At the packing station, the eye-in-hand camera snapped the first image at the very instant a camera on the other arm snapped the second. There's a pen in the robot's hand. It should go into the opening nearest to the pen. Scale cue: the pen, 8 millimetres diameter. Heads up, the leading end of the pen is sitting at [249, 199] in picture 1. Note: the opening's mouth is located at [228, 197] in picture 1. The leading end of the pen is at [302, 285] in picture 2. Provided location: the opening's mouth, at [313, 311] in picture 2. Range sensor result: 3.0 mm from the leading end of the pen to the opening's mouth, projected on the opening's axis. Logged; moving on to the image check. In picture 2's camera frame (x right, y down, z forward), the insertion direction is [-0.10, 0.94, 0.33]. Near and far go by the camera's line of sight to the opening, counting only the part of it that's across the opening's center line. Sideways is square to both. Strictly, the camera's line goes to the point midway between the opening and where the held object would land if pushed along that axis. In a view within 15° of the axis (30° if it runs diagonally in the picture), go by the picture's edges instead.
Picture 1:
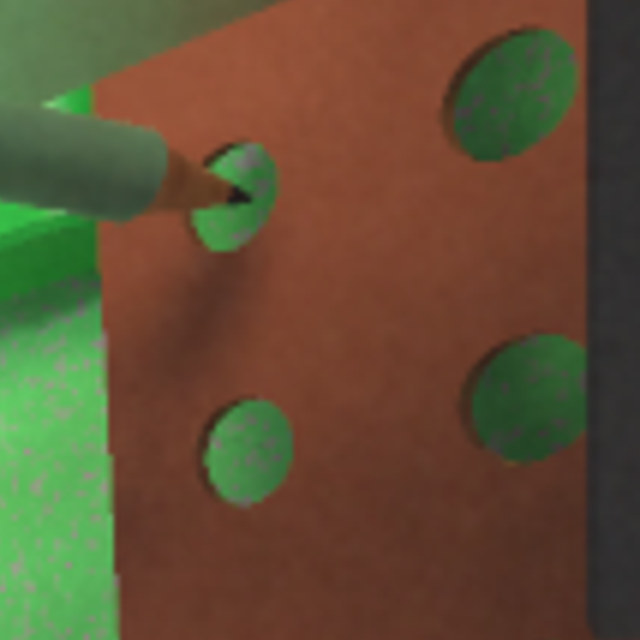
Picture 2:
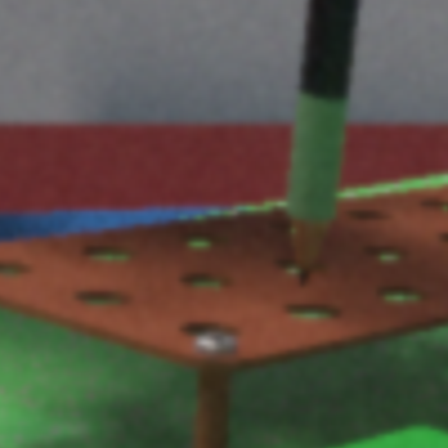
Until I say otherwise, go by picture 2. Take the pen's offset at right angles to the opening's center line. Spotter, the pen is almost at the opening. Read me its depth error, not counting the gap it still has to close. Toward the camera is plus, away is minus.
-4.3 mm
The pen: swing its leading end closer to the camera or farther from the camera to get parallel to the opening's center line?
Closer
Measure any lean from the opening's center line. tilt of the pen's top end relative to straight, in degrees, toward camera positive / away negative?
+8°
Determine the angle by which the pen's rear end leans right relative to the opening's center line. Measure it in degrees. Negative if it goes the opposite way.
2
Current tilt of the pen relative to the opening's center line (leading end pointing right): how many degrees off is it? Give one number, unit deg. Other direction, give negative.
-2
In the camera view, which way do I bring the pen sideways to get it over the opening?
To the right
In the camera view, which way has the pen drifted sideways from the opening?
To the left
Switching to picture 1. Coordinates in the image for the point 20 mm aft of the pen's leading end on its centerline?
[59, 162]
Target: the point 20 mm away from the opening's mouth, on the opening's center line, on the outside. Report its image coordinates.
[66, 170]
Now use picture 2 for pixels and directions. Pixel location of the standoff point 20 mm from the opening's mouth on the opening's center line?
[321, 189]
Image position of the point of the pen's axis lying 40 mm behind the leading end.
[329, 46]
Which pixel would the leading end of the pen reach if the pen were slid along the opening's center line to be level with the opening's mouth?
[301, 303]
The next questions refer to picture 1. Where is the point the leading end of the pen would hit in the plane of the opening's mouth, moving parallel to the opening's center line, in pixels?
[273, 203]
